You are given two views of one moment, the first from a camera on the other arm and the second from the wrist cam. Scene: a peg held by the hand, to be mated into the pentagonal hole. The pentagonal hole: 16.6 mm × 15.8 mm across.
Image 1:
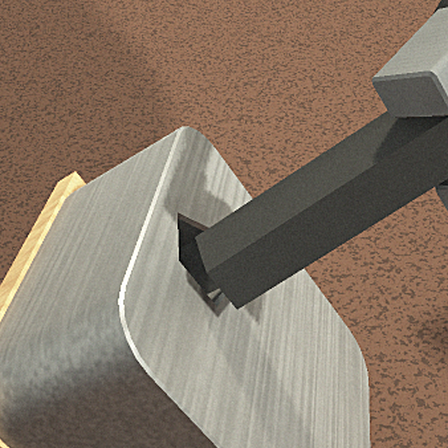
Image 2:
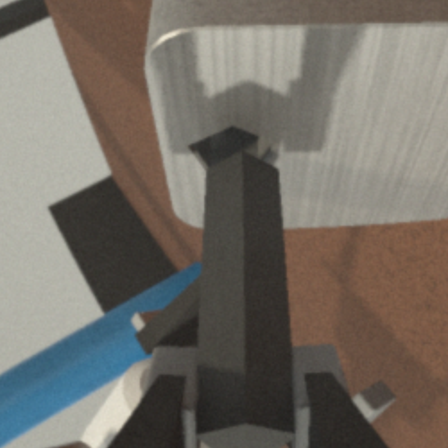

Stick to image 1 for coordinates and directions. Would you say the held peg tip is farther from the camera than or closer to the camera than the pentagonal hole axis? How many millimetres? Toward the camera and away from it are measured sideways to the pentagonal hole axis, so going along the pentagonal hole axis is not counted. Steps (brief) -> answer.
Image 1: tip at [219, 273], pentagonal hole at [204, 258]
Image 2: tip at [242, 177], pentagonal hole at [233, 153]
Let g be the gap along the axis, d the offset away from image 1's camera, and s the offset downward in image 1
s ≈ 3.6 mm
In image 1 it looks 1.1 mm out along the axis: 0.9 g + 0.43 d - 0.01 s = 1.1
In image 2 it looks 4.9 mm out along the axis: 0.83 g - 0.49 d + 0.24 s = 4.9
Solving: g = 2.9 mm, d = -3.4 mm
So: Closer, 3.4 mm
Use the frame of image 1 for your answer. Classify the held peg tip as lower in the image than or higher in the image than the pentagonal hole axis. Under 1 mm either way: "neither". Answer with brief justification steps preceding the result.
Tip at [219, 273], pentagonal hole at [204, 258]
Gap along the axis ≈ 2.8 mm
Pushed straight in, it lands at [206, 280]
Its miss has a component of 20.3 px down in the image
Scale that way ≈ 5.66 px/mm
Offset = 20.3 / 5.66 = 3.6 mm
So: Lower
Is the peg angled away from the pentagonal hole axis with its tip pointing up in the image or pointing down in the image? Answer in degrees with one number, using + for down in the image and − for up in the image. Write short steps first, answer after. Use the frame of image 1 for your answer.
Tip at [219, 273]
30 mm back along its center line: [368, 178]
If it were straight, that would be at [373, 197]
The difference has a component of 19.1 px up in the image
At about 6.18 px/mm, that's 19.1 / 6.18 = 3.1 mm
Its rear end leans asin(3.1 / 30) = 6° that way, so its tip points down in the image
So: 6
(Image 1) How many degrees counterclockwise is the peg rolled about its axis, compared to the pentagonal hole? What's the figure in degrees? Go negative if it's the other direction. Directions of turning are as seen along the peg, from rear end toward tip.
0
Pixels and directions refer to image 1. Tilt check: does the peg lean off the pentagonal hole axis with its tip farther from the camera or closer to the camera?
Closer
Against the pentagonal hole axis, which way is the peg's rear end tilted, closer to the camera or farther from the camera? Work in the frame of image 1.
Farther
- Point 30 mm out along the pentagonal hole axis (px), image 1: [352, 183]
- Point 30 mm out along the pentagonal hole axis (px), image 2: [234, 295]
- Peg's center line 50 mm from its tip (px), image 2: [245, 410]
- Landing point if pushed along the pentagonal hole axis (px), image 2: [242, 165]
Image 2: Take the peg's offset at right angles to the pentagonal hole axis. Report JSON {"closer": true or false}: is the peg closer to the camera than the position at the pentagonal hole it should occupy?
{"closer": false}
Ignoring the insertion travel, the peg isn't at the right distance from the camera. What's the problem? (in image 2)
It's too far from the camera.
